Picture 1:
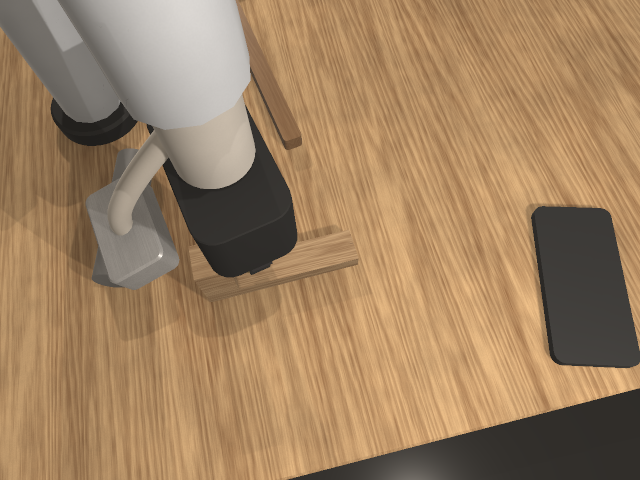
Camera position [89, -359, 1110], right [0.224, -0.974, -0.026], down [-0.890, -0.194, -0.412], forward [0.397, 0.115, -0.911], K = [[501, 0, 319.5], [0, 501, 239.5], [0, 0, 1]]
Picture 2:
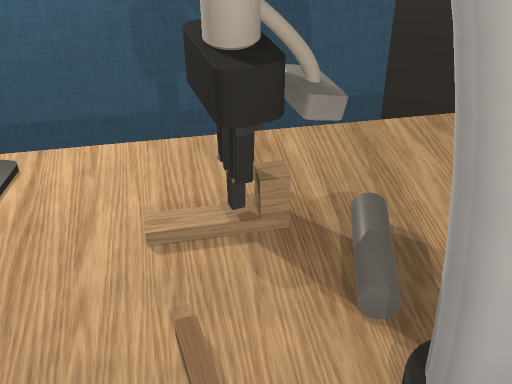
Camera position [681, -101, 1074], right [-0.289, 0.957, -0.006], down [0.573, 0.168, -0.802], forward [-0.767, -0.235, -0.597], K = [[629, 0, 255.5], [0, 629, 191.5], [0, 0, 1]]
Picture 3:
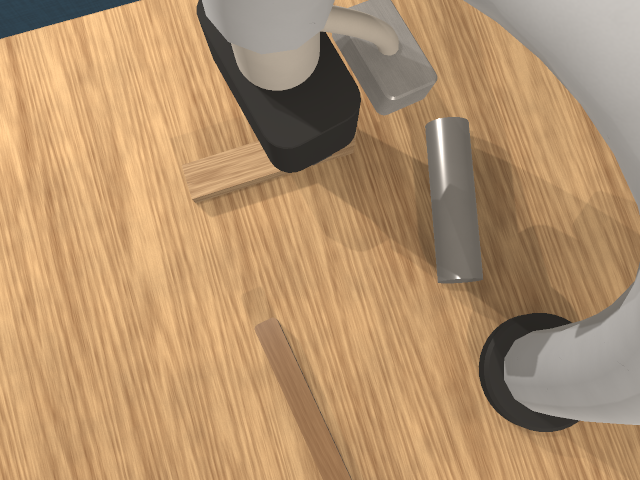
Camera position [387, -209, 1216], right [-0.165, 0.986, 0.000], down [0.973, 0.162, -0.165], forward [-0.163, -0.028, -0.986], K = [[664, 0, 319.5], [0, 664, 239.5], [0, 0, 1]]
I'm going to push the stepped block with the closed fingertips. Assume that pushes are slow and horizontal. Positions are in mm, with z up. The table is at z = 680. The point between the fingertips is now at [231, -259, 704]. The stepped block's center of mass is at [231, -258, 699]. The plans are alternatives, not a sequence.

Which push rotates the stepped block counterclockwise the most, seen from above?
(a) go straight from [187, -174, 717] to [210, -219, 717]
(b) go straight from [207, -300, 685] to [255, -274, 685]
(b)
